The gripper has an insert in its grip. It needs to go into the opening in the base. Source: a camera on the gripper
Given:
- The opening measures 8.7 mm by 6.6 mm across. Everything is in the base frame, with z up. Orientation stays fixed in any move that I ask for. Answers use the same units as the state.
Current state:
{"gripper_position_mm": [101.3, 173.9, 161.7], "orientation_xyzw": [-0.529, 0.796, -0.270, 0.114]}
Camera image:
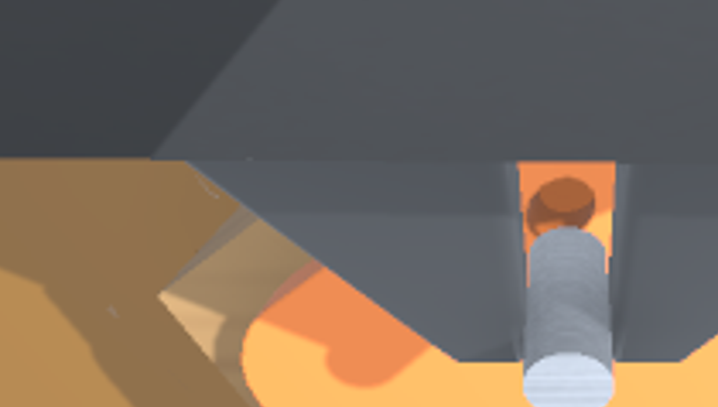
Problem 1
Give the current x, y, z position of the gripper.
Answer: [101.3, 173.9, 161.7]
